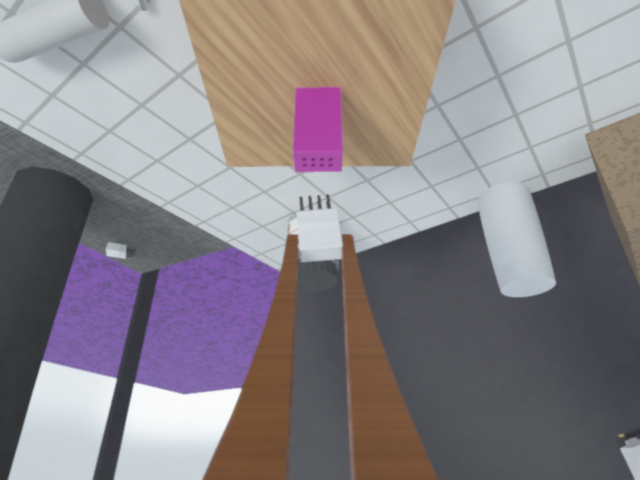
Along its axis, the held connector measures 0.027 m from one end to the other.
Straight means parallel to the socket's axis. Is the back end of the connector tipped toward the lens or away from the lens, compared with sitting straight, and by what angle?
Toward the lens, 7.4°

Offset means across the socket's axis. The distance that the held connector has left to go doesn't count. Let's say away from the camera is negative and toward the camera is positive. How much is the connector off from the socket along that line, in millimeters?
-4.4 mm

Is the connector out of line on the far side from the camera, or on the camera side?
On the far side from the camera, 4.4 mm.

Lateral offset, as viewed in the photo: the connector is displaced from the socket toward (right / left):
Left

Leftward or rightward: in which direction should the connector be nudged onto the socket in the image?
Rightward

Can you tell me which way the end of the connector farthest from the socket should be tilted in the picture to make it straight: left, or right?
Left

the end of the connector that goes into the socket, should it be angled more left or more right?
right
